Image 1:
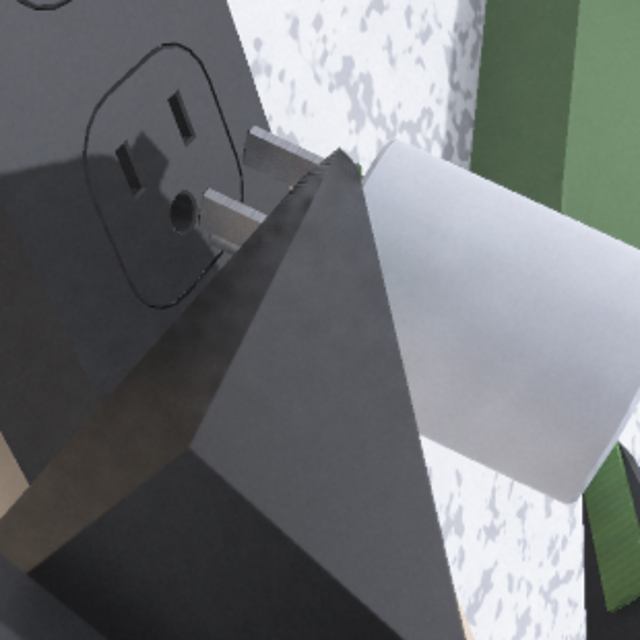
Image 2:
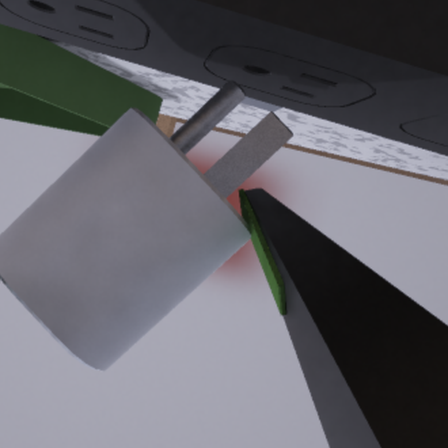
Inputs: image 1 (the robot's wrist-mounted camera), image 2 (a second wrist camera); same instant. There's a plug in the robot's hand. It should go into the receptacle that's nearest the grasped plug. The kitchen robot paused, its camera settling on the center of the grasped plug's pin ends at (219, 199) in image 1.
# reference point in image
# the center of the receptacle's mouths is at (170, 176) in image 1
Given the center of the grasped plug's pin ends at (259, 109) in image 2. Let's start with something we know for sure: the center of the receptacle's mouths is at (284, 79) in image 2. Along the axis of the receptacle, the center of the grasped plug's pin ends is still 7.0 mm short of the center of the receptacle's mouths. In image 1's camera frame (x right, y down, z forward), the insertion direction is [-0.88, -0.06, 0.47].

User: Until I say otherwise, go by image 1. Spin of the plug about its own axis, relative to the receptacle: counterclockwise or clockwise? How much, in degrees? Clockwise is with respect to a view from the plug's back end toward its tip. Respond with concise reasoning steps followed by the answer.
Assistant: Across its tip, its midline runs from (194, 235) to (243, 165)
Matched to the receptacle, that would run from (195, 231) to (242, 169)
So it's rolled about 6° counterclockwise
=> Counterclockwise, 6°
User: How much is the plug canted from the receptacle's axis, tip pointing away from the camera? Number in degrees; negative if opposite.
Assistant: -21
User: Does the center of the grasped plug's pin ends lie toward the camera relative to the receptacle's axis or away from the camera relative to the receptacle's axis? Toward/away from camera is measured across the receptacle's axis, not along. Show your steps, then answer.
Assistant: Image 1: tip at (219, 199), receptacle at (170, 176)
Image 2: tip at (259, 109), receptacle at (284, 79)
Let g be the gap along the axis, d the offset away from image 1's camera, and s the offset downward in image 1
s ≈ 2.8 mm
In image 1 it looks 6.5 mm out along the axis: 0.8 g + 0.61 d - 0.01 s = 6.5
In image 2 it looks -3.0 mm across the axis (right is positive): -0.74 d - 0.67 s = -3.0
Solving: g = 7.0 mm, d = 1.5 mm
=> Away
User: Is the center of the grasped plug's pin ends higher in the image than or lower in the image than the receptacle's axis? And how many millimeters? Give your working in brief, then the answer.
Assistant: Tip at (219, 199), receptacle at (170, 176)
Gap along the axis ≈ 7.0 mm
Pushed straight in, it lands at (176, 198)
Its miss has a component of 21.3 px down in the image
Scale that way ≈ 7.5 px/mm
Offset = 21.3 / 7.5 = 2.8 mm
=> Lower, 2.8 mm
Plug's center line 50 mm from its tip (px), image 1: (565, 362)
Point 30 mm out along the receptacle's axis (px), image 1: (366, 183)
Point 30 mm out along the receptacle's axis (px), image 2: (240, 224)
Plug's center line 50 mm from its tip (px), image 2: (79, 278)
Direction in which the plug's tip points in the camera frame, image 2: [0.72, -0.68, -0.10]
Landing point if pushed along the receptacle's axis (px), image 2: (269, 74)
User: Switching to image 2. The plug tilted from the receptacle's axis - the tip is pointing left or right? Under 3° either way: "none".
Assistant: Right
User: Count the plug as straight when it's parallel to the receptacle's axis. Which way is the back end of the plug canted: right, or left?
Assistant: It's canted left.
